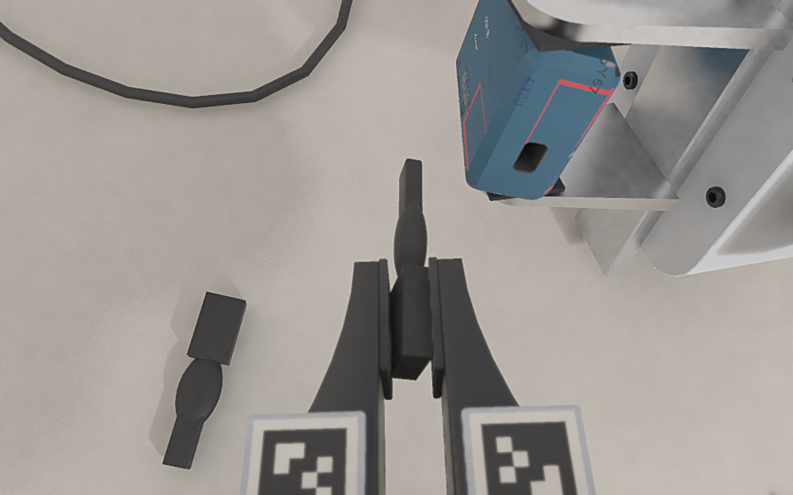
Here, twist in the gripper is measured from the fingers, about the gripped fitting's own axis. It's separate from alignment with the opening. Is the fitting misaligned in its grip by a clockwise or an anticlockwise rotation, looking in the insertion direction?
Clockwise
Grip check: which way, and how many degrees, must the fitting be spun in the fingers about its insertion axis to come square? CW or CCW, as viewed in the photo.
CCW 15°
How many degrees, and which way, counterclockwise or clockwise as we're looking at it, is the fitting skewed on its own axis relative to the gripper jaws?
15 degrees clockwise
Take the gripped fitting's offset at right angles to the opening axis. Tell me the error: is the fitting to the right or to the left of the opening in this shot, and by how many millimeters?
To the left, 25 millimeters
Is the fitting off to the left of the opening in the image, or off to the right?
It's off to the left.
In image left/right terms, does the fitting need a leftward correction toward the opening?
No
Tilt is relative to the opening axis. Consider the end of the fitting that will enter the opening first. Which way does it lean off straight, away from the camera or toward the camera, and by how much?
Toward the camera, 6°
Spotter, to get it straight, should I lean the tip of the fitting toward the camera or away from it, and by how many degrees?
Away from the camera, 6°
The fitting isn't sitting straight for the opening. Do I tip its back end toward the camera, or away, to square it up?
Toward
